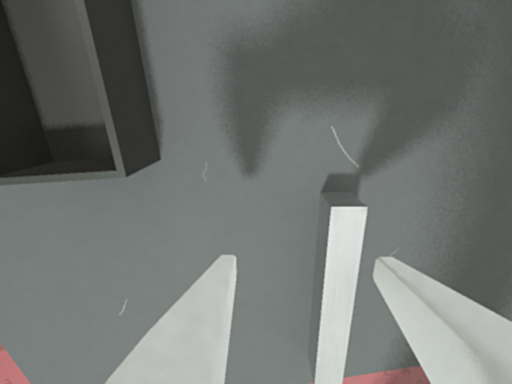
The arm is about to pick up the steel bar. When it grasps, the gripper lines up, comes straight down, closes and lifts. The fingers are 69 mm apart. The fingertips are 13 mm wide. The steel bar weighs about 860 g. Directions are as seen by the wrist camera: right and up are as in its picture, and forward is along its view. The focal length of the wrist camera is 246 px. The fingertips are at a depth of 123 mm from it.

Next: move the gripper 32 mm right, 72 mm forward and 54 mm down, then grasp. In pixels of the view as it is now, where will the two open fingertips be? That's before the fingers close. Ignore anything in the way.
(283, 307) and (370, 308)

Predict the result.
It's held firmly, and lifts cleanly.
